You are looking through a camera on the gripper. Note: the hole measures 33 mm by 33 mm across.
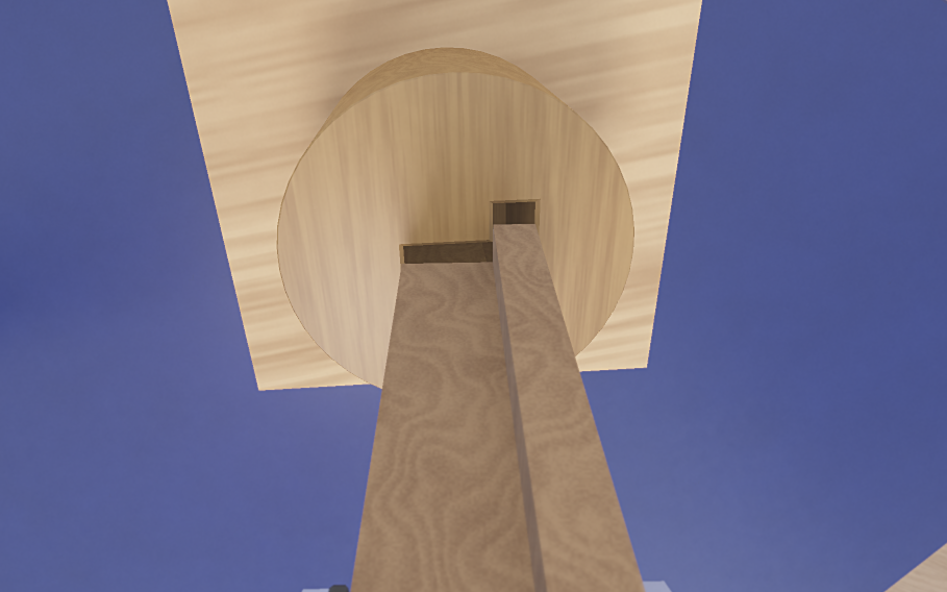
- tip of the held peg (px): [467, 284]
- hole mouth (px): [469, 267]
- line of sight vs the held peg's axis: 30°
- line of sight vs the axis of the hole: 26°
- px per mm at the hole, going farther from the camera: 3.5
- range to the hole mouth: 14.9 cm
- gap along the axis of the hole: 3.0 mm
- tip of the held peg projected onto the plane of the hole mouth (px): [466, 279]
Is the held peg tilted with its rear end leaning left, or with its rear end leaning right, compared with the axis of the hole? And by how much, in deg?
3° left
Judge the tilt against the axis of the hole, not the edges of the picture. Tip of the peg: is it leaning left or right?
Right.
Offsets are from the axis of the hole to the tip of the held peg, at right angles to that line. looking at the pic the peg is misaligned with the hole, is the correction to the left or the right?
to the right
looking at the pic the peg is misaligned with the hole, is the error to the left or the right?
to the left
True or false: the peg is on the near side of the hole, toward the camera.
False
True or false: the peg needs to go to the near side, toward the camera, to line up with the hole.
True
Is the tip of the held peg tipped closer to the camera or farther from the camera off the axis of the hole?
closer
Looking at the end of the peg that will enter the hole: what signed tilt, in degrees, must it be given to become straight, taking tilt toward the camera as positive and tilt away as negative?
-2°
